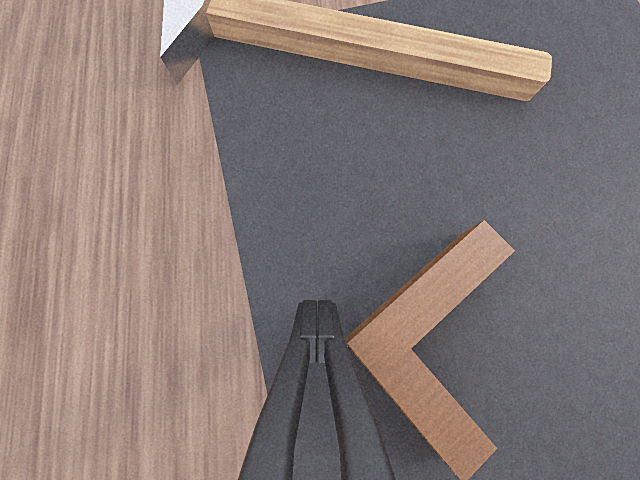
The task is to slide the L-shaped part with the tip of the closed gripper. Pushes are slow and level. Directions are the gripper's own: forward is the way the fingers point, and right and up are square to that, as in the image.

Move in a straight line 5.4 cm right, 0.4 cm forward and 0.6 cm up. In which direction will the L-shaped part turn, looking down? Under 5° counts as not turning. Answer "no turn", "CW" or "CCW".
CW

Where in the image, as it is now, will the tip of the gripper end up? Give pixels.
(431, 296)
